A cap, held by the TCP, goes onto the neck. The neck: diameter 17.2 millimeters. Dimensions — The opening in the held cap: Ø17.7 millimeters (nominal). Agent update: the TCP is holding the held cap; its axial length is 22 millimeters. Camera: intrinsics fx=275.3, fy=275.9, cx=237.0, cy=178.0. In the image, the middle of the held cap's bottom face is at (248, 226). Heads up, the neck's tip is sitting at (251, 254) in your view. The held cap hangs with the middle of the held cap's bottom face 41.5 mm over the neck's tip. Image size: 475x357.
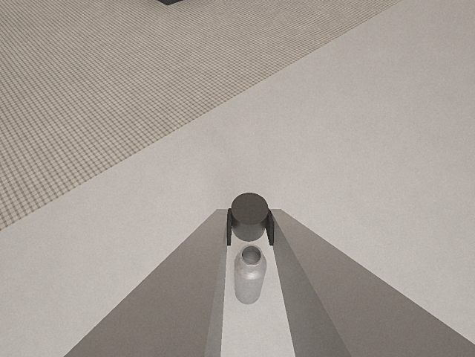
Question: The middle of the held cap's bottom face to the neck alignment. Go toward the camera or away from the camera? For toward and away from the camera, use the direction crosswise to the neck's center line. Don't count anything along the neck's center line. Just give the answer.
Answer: Toward
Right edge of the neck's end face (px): (262, 256)
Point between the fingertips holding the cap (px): (248, 218)
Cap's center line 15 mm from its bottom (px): (249, 214)
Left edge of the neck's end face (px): (239, 253)
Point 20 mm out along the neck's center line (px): (252, 243)
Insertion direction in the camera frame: [0.00, 0.60, 0.80]
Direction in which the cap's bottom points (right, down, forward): [0.00, 0.60, 0.80]
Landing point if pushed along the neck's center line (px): (246, 251)
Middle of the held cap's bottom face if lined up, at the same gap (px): (254, 229)
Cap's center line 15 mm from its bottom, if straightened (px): (249, 214)
